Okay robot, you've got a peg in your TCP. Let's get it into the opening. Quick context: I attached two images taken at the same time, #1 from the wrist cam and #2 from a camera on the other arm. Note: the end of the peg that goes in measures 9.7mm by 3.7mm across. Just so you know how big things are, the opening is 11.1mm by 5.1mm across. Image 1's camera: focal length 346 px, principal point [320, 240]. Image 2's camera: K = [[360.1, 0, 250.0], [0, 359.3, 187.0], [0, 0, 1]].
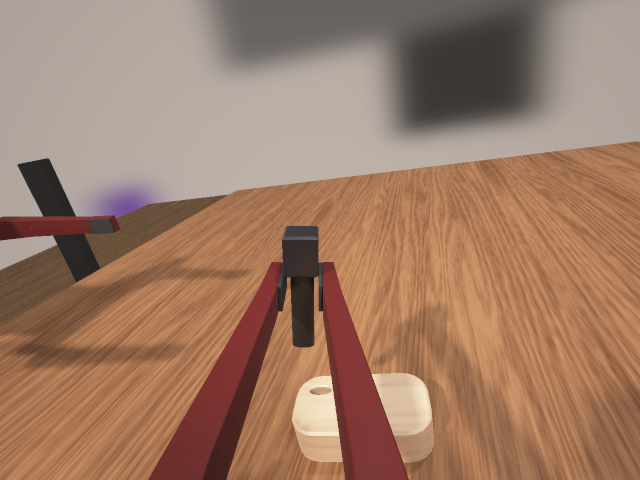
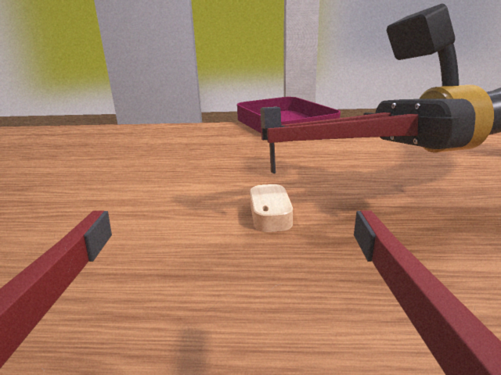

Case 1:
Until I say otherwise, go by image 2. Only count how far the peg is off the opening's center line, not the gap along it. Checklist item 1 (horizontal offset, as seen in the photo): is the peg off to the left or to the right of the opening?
Right
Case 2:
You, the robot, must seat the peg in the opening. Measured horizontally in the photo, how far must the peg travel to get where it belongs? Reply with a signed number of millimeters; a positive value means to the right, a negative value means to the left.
-7 mm
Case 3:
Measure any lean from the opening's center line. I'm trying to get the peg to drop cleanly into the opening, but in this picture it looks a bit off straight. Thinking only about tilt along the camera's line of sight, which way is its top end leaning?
Away from the camera
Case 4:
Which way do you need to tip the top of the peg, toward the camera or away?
toward
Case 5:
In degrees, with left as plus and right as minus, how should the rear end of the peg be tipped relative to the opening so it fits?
-2°
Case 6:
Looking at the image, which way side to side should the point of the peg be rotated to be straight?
Left
